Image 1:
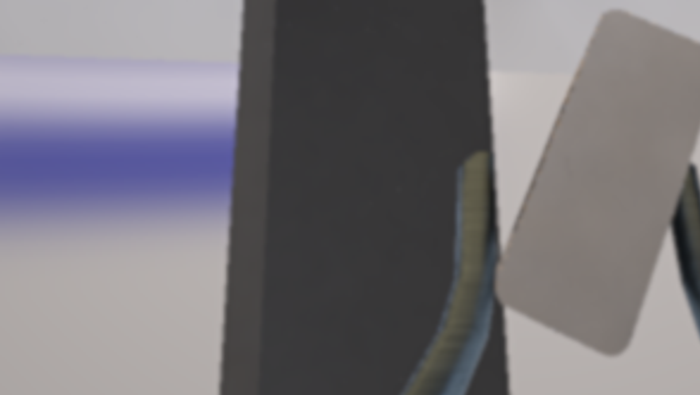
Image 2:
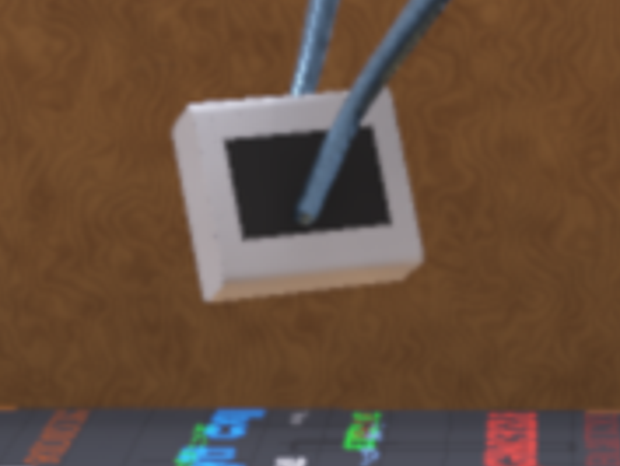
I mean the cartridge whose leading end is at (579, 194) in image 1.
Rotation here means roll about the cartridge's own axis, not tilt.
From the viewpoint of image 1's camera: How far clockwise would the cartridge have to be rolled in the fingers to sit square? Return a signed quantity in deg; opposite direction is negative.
-24

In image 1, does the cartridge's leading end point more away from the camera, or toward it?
away
